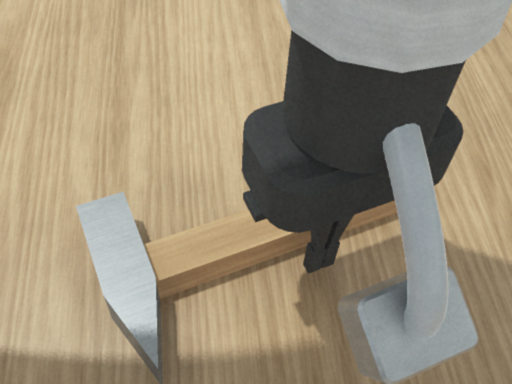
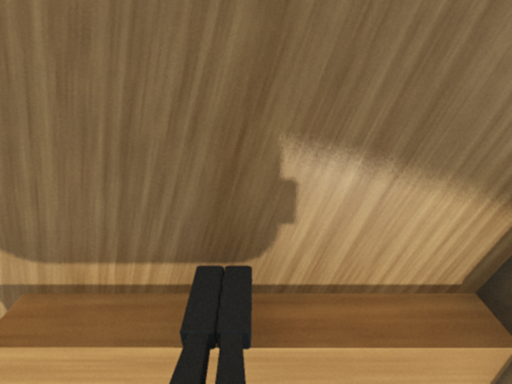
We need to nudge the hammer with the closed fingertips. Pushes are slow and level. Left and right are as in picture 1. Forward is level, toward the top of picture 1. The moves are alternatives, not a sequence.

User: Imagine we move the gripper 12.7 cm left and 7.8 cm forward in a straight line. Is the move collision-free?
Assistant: No

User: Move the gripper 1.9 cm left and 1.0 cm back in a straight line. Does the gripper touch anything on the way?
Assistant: No.

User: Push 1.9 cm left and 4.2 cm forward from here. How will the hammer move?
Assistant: It slides, and turns counterclockwise by about 20° (seen from above).
